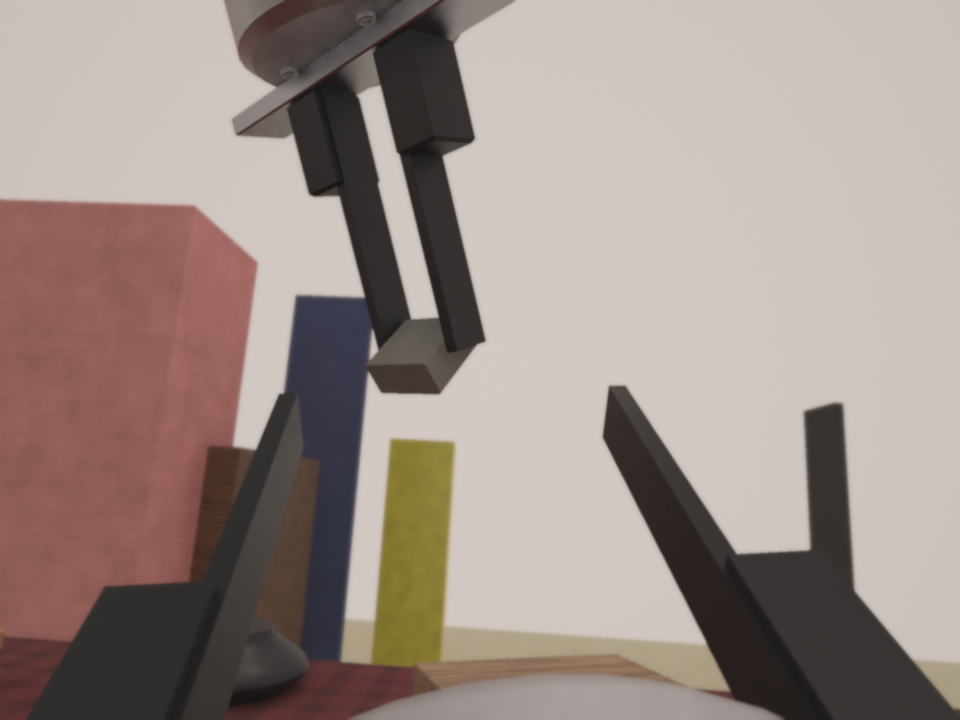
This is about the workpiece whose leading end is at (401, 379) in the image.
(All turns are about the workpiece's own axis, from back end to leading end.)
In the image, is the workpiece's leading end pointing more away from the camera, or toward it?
Toward
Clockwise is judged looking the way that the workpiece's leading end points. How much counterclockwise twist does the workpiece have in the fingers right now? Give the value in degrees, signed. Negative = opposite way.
7
